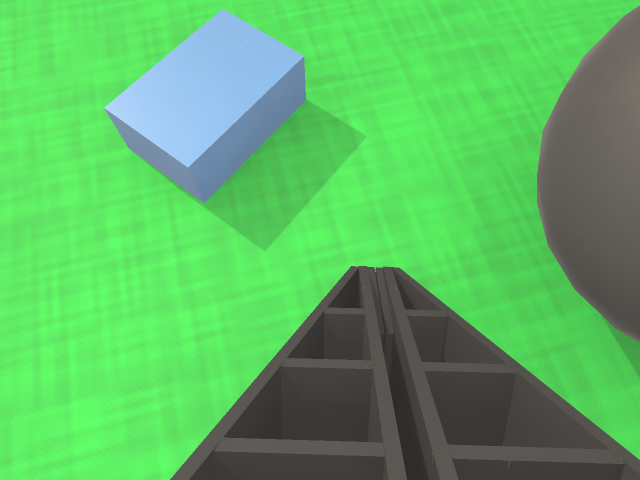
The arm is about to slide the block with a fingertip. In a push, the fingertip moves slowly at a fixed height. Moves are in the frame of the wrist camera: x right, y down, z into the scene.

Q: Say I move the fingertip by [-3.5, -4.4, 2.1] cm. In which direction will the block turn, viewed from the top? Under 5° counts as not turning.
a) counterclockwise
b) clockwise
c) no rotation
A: c
